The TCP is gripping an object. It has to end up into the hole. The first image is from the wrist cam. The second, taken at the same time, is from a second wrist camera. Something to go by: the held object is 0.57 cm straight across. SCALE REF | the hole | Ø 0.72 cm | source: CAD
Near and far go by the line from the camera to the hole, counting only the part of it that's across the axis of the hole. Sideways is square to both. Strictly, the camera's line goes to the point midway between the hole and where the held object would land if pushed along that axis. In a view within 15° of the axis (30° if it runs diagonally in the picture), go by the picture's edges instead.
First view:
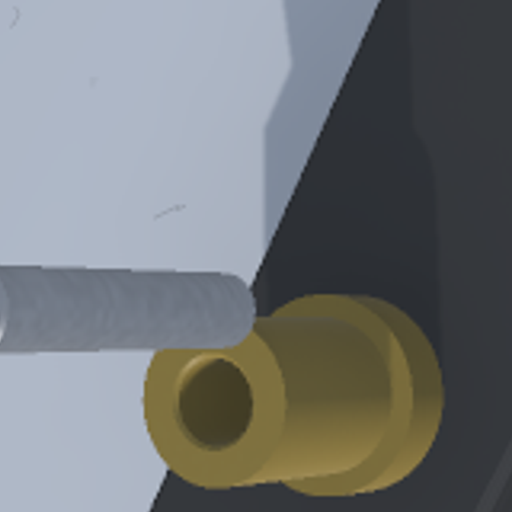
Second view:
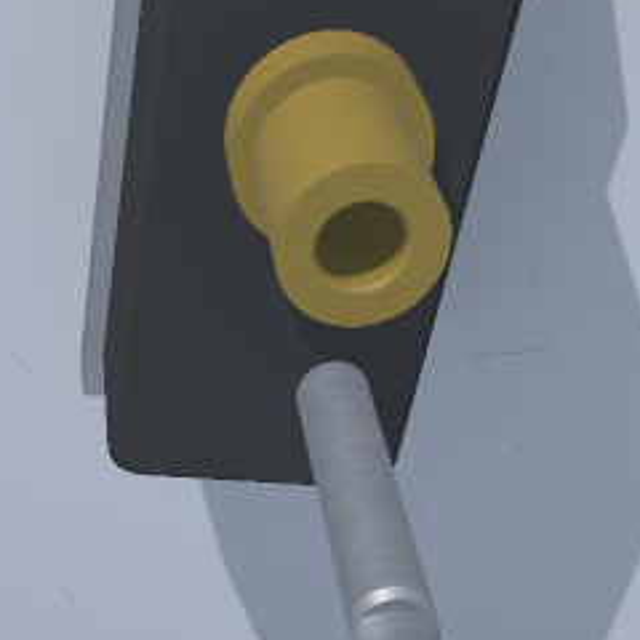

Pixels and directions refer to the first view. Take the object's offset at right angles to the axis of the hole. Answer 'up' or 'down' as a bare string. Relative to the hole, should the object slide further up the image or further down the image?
down

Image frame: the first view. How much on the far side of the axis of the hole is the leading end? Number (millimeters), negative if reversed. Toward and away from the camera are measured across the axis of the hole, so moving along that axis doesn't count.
-6.0

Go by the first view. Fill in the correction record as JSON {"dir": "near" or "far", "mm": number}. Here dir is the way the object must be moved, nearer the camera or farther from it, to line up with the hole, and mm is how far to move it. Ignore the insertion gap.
{"dir": "far", "mm": 6.0}
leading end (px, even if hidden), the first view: [227, 310]
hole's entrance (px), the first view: [212, 401]
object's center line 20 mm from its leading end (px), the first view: [63, 309]
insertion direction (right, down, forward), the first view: [0.59, 0.01, 0.80]
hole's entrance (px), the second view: [362, 247]
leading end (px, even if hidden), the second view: [331, 389]
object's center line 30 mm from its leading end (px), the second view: [394, 630]
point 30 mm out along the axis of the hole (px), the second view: [435, 461]
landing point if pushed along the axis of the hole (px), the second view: [320, 348]
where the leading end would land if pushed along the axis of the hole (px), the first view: [272, 311]
